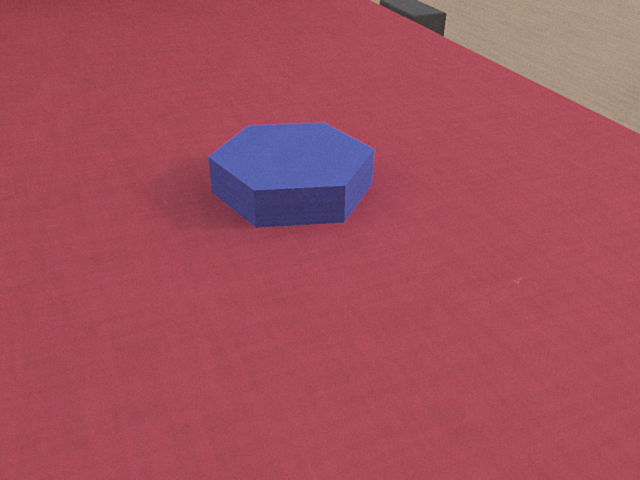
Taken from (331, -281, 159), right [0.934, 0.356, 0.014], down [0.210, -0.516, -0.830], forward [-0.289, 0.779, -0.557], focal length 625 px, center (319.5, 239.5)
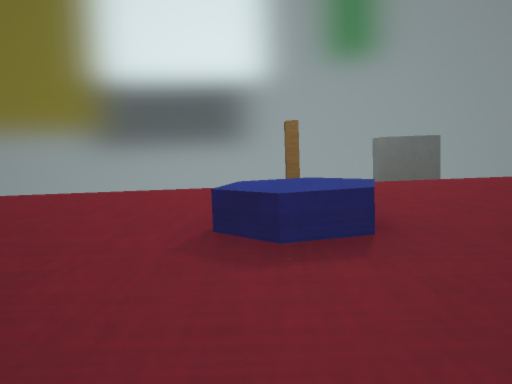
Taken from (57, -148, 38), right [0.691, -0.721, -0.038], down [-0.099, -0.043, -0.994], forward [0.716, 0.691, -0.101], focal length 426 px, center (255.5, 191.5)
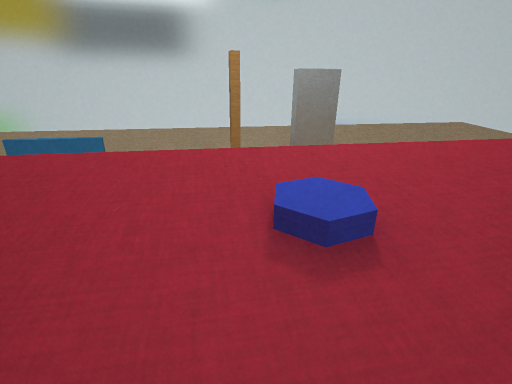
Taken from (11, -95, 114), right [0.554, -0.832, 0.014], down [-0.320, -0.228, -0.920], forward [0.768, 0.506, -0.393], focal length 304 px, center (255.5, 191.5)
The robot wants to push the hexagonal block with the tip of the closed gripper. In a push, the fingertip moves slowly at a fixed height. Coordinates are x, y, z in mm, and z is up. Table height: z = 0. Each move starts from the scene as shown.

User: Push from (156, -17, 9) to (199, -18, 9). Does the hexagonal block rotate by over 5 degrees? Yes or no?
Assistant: No

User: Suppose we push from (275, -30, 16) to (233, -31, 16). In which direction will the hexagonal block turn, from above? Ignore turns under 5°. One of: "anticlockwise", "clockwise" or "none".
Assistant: clockwise

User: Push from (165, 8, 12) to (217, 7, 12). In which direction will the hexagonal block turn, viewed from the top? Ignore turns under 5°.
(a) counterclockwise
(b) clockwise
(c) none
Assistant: b

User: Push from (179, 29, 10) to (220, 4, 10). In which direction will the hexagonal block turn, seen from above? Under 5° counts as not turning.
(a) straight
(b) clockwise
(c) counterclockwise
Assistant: b
